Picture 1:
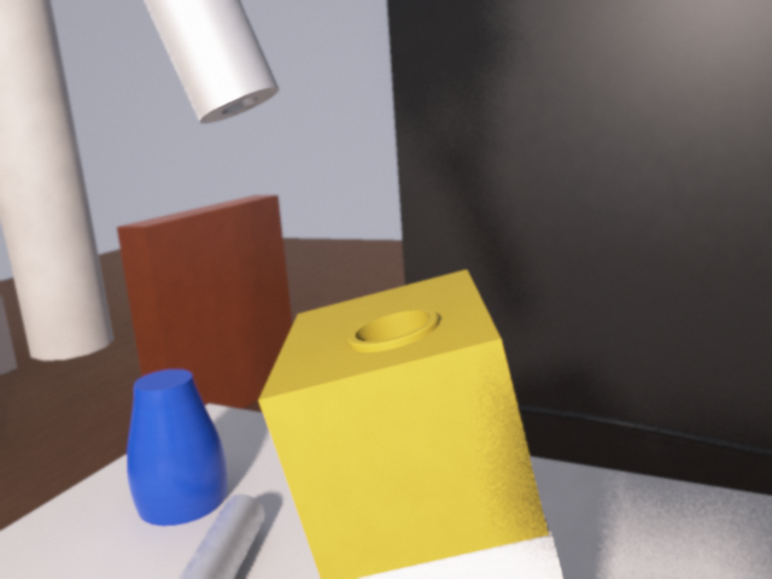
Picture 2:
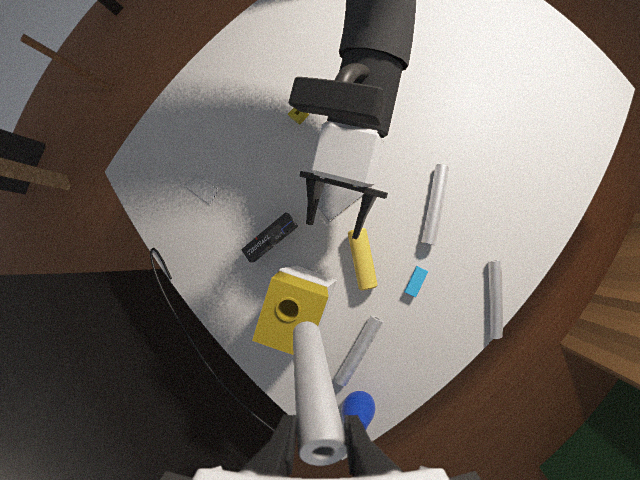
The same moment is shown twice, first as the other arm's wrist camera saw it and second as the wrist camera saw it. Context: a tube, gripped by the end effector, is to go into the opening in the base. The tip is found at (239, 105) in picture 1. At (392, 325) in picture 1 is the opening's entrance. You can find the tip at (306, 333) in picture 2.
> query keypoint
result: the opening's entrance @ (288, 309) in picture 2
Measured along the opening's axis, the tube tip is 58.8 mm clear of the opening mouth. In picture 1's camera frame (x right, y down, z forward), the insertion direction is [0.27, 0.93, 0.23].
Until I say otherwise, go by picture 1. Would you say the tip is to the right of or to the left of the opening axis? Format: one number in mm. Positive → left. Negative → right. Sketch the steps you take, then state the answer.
Tip at (239, 105), opening at (392, 325)
Gap along the axis ≈ 58.8 mm
Pushed straight in, it lands at (317, 351)
Its miss has a component of 79.0 px left
Scale that way ≈ 4.16 px/mm
Offset = 79.0 / 4.16 = 19.0 mm
=> 19.0
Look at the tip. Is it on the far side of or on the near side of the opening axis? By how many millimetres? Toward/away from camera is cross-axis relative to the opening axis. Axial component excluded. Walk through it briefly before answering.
Picture 1: tip at (239, 105), opening at (392, 325)
Picture 2: tip at (306, 333), opening at (288, 309)
Let g be the gap along the axis, d the offset away from picture 1's camera, and s the offset to the right in picture 1
s ≈ -19.0 mm
In picture 1 it looks 55.0 mm out along the axis: 0.96 g + 0.3 d + 0.02 s = 55.0
In picture 2 it looks 10.5 mm out along the axis: 0.29 g + 0.93 d + 0.21 s = 10.5
Solving: g = 58.5 mm, d = -2.7 mm
=> 2.7 mm to the near side
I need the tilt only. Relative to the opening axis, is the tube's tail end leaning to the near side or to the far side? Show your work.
If it were straight, the tube would be seen about 94° from end-on
It's seen about 100° from end-on
Its tail end leans 100 - 94 = 6° to the far side, so its tip points to the near side
=> Far side
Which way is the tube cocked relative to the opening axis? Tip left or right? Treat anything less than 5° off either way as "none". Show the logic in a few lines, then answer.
Tip at (239, 105)
20 mm back along its center line: (200, 17)
If it were straight, that would be at (210, 11)
The difference has a component of 11.9 px left
At about 4.73 px/mm, that's 11.9 / 4.73 = 2.5 mm
Its tail end leans asin(2.5 / 20) = 7° that way, so its tip points right
=> Right
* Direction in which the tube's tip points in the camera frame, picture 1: [0.40, 0.91, 0.14]
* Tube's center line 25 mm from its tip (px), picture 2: (308, 352)
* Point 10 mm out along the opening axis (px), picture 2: (286, 312)
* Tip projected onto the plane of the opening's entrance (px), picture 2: (309, 311)
